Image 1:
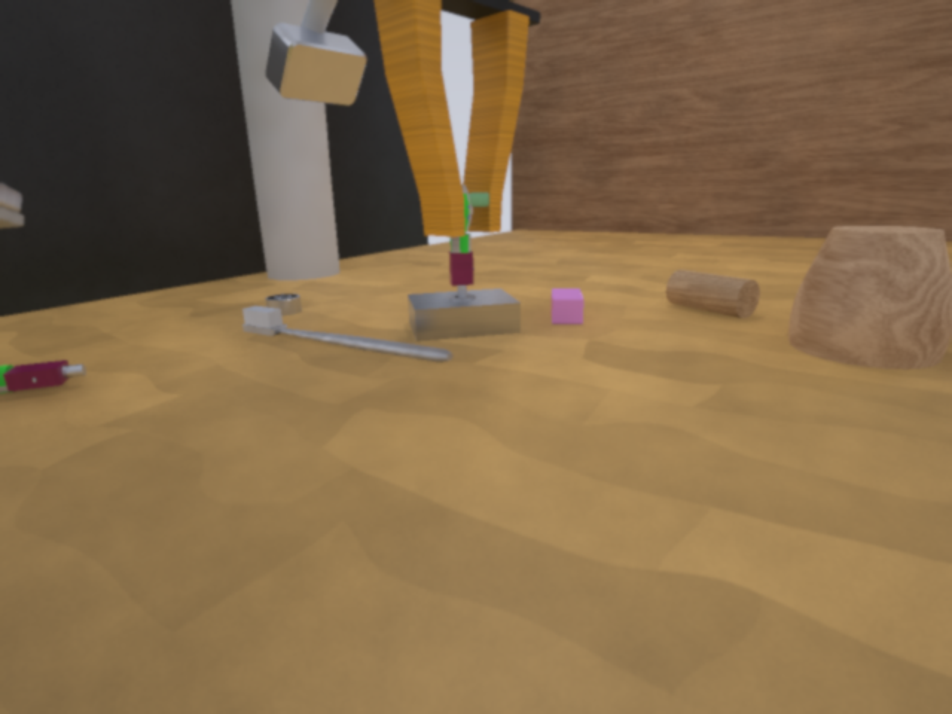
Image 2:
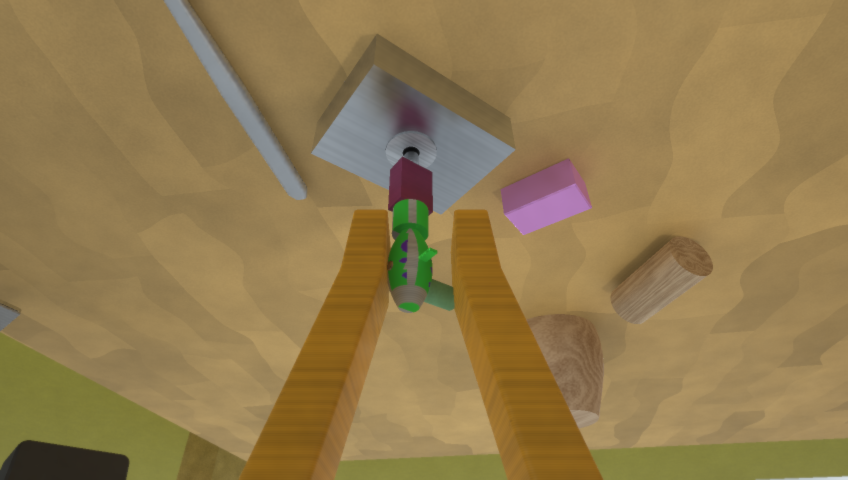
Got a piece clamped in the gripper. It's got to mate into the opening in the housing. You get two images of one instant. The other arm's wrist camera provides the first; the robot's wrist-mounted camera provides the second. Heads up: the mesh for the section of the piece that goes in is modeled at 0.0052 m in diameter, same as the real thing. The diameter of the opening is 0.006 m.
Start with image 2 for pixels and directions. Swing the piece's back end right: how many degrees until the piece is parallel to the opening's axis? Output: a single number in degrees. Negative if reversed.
0

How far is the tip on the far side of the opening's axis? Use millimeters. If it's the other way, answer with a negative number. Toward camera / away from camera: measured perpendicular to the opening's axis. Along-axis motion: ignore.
+1.5

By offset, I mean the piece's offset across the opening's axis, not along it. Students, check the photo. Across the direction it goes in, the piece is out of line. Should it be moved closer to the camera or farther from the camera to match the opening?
Closer
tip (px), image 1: (462, 296)
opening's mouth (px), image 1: (460, 296)
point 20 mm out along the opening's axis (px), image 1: (459, 261)
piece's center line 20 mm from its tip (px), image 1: (461, 260)
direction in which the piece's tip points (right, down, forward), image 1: [0.02, 0.95, 0.31]
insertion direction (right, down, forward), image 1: [0.02, 0.95, 0.31]
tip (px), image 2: (411, 156)
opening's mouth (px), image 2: (411, 153)
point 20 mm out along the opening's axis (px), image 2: (410, 195)
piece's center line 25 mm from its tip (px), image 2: (410, 210)
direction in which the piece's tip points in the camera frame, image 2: [0.00, -0.79, 0.61]
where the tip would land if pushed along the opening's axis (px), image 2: (411, 156)
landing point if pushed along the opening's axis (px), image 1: (462, 296)

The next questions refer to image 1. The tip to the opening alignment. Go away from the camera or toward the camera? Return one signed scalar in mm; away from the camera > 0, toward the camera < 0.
+1.0
